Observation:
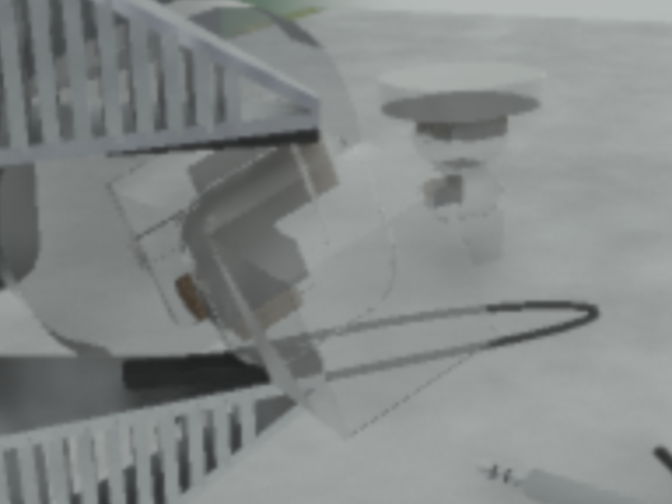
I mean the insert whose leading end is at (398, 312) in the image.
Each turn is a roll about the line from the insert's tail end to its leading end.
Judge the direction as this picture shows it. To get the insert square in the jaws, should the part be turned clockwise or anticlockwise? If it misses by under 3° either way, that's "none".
clockwise
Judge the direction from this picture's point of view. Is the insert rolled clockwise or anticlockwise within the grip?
anticlockwise
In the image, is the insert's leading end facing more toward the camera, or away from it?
toward
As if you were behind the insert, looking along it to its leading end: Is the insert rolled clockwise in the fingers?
yes
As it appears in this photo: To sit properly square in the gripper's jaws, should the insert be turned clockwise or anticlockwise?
clockwise
